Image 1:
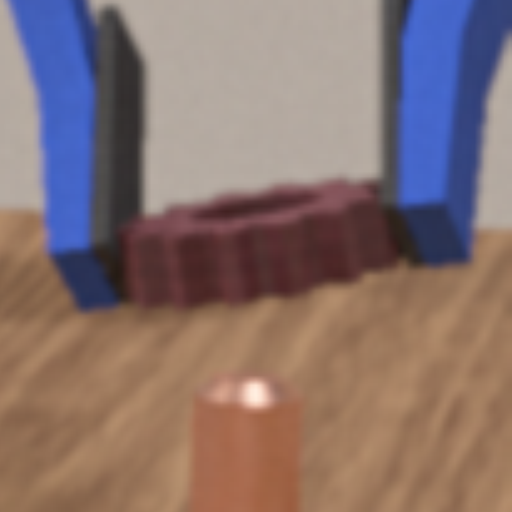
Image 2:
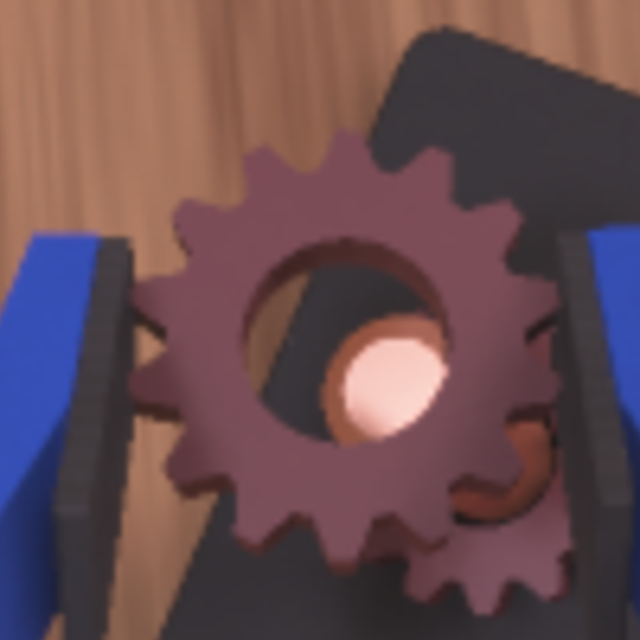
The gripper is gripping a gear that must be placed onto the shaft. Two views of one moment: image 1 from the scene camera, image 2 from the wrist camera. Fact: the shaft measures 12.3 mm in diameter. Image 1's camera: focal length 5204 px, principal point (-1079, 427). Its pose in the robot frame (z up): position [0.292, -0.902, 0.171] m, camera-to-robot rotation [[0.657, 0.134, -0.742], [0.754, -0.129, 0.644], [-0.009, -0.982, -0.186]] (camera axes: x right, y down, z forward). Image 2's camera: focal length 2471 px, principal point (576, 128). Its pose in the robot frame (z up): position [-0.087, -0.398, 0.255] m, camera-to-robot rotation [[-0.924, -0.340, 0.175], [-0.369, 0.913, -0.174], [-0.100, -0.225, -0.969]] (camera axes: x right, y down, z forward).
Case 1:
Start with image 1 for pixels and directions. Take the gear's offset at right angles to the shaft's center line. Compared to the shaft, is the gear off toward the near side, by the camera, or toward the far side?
Toward the near side, 1.1 mm.

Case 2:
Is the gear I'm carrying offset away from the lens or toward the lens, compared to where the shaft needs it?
It's offset toward the lens.

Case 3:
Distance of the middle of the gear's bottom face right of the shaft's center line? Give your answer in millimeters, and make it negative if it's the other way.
1.6

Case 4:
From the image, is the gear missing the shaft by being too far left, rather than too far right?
No

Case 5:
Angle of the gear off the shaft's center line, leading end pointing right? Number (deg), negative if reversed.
11

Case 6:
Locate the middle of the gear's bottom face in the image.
(267, 279)

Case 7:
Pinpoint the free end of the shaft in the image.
(249, 377)

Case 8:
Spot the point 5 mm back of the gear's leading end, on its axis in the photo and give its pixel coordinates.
(260, 236)

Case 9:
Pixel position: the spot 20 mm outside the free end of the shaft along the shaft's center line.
(256, 202)

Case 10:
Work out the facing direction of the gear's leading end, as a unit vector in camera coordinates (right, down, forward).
[0.20, 0.97, 0.14]

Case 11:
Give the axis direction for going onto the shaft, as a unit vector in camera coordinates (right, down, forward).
[0.01, 0.98, 0.19]

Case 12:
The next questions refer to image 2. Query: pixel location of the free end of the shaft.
(396, 390)

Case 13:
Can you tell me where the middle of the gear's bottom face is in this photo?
(346, 361)

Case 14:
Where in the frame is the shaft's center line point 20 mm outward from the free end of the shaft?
(347, 355)

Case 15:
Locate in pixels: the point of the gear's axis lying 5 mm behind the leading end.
(346, 348)

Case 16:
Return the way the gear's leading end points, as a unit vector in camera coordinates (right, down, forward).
[-0.09, 0.27, 0.96]

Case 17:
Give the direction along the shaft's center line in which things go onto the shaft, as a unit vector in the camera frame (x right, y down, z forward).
[0.10, 0.22, 0.97]

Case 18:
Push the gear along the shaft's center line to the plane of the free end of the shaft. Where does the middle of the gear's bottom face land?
(373, 380)

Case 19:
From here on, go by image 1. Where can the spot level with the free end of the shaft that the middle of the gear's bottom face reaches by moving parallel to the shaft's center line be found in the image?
(263, 379)
